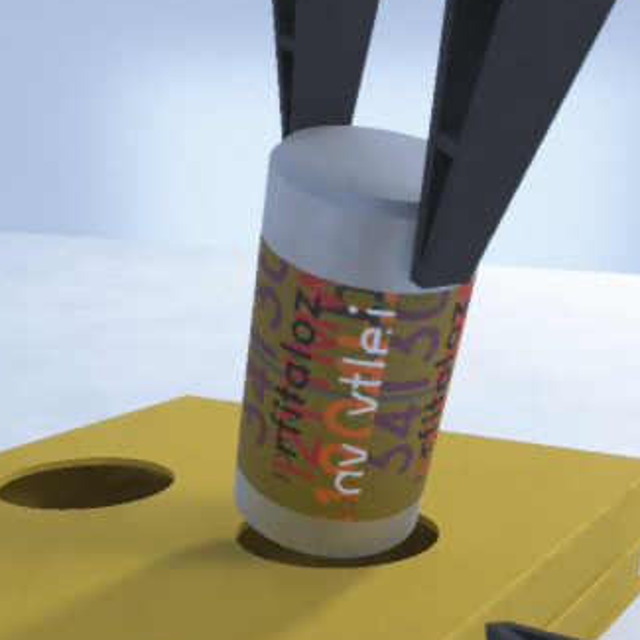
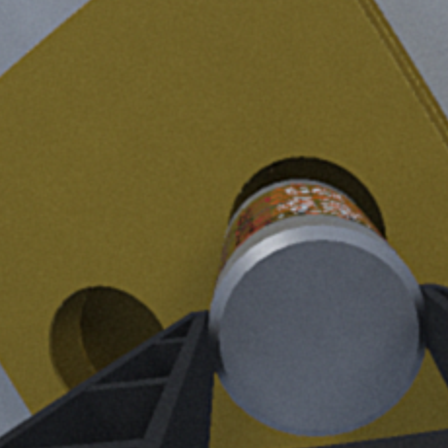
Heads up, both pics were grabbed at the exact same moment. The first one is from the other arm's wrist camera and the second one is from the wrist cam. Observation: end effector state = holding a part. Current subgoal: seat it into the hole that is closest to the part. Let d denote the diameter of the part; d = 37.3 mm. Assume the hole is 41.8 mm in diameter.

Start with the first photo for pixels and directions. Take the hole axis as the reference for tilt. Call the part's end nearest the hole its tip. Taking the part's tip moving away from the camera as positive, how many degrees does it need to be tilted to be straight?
-17°
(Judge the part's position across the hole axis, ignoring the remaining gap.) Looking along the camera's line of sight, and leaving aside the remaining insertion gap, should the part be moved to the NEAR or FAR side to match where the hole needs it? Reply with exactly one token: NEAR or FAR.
FAR
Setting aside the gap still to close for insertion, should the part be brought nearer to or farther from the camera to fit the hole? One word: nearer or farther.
farther
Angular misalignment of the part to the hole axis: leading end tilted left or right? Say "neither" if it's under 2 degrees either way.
left
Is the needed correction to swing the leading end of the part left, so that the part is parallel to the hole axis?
no
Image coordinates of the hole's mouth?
(337, 531)
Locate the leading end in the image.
(324, 507)
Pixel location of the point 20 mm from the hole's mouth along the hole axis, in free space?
(336, 436)
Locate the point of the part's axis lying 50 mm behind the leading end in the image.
(365, 273)
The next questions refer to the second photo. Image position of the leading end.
(298, 254)
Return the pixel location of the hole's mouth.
(304, 238)
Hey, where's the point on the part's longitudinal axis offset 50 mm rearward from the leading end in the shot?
(312, 308)
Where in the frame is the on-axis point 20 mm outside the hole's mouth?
(281, 255)
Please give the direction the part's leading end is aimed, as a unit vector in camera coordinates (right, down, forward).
[-0.08, -0.23, 0.97]
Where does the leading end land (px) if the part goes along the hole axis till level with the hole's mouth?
(304, 249)
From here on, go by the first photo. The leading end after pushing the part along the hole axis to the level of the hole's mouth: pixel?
(325, 533)
